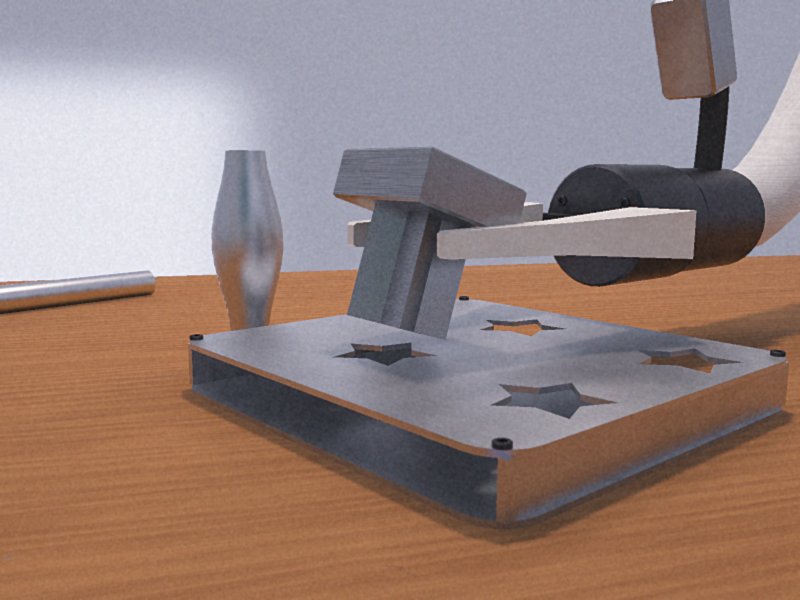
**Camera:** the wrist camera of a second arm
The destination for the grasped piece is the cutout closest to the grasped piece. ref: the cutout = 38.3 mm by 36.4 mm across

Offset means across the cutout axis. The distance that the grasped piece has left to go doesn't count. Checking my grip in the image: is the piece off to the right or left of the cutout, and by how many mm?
Right, 4 mm
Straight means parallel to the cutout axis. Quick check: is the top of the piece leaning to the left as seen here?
No.
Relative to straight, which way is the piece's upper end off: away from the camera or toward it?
Its upper end is off away from the camera.
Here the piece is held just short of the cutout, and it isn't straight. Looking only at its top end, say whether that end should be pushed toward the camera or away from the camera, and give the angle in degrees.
Toward the camera, 12°
